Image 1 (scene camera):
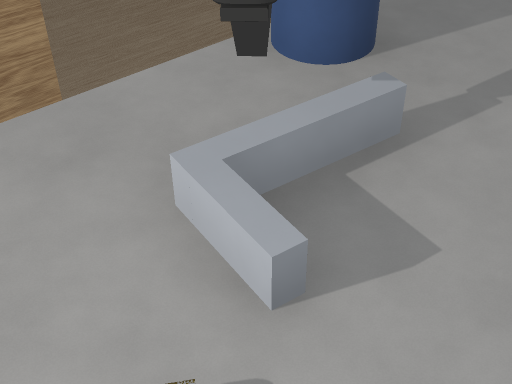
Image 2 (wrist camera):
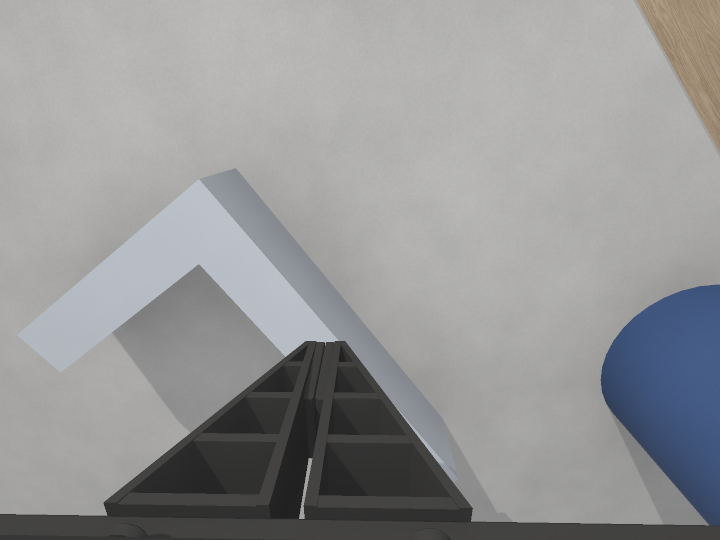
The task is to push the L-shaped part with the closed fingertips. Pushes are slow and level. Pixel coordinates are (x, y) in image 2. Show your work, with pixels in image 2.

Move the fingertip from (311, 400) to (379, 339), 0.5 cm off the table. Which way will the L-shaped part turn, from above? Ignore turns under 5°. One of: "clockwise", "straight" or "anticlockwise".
Center of mass: (268, 321)
Looking along the push, its line passes 4.3 cm right of the center of mass.
Pushing on the right turns it counterclockwise.
Answer: anticlockwise
